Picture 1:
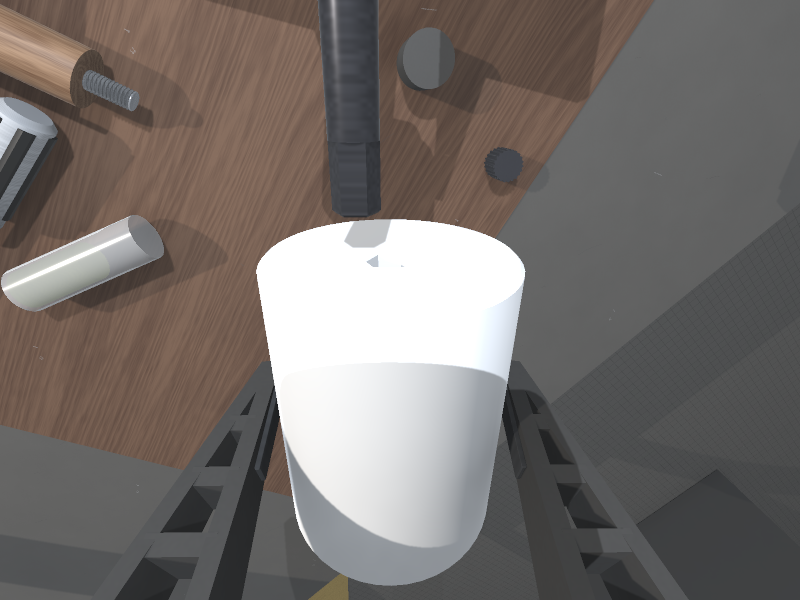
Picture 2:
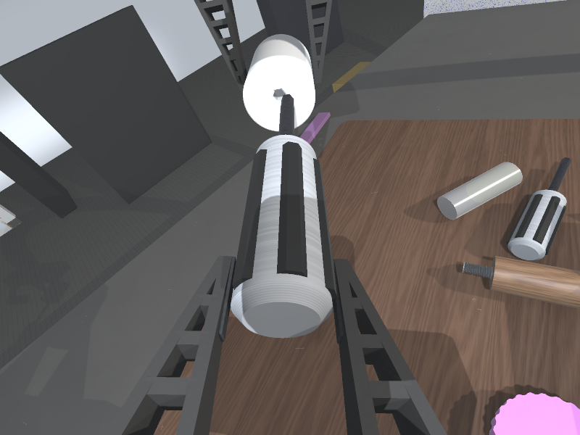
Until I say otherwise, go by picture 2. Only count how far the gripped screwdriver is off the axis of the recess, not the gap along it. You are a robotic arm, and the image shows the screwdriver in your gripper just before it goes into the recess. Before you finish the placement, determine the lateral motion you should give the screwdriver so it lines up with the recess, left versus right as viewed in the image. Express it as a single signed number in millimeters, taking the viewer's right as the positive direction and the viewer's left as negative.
-4.6 mm

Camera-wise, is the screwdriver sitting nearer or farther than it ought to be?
nearer
